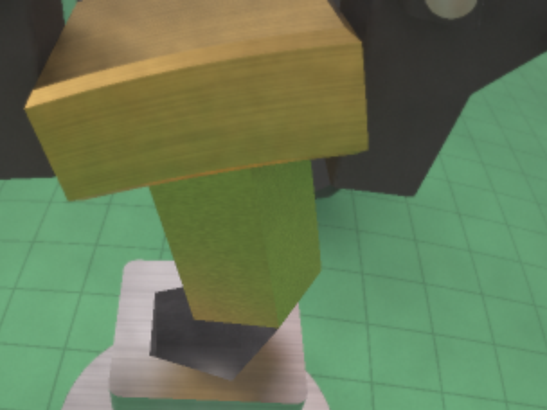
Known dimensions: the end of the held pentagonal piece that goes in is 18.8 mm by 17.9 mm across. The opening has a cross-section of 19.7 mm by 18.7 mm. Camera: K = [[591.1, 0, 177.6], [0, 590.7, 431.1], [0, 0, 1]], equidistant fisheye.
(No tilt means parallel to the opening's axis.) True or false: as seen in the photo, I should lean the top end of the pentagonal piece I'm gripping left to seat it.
False
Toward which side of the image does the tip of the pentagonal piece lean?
Right
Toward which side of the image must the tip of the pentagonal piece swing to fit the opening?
Left
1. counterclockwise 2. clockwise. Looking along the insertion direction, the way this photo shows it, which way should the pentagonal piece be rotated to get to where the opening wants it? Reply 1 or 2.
2
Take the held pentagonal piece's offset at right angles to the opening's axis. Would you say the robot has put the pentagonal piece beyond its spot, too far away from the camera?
Yes
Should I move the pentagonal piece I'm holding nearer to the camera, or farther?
I should move it nearer.
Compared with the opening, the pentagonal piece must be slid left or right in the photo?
Left
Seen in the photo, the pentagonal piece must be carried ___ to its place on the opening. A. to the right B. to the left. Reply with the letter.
B
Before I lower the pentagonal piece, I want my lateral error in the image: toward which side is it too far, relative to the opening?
The right.
